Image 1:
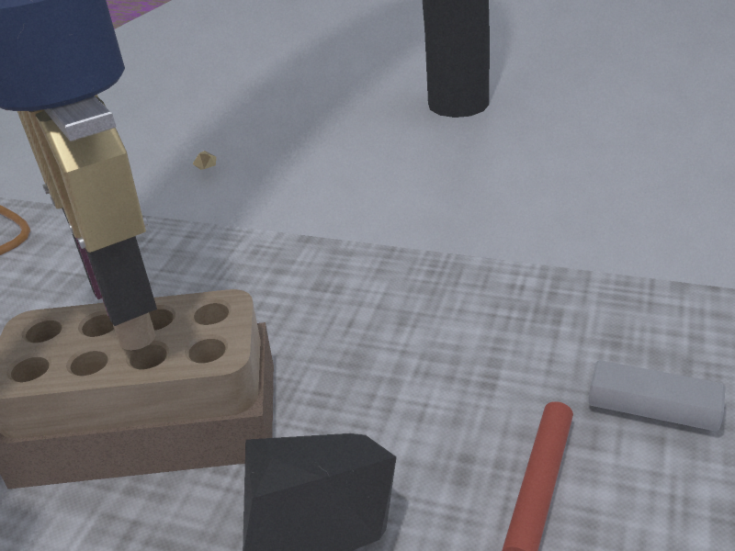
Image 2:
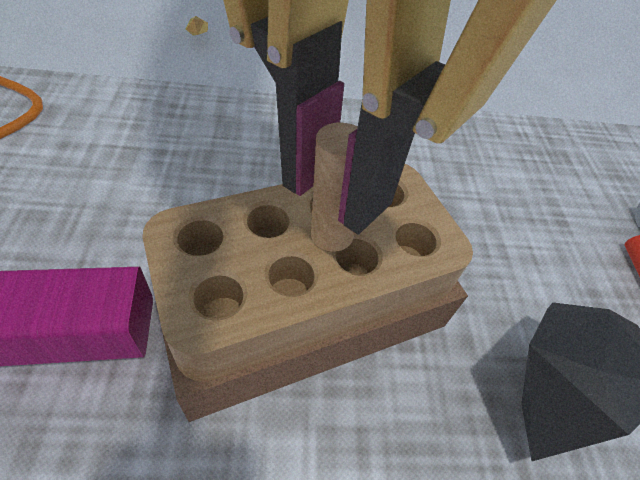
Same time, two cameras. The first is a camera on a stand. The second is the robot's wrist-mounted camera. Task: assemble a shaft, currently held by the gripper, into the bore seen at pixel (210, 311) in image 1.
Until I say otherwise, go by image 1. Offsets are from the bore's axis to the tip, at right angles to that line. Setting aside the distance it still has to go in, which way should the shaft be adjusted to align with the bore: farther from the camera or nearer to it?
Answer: Farther

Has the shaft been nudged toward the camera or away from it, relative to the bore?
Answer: Toward it

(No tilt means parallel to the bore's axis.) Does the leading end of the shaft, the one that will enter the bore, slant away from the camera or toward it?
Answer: toward

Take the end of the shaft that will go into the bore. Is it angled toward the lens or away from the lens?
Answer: Toward the lens

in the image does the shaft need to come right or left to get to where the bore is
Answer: right
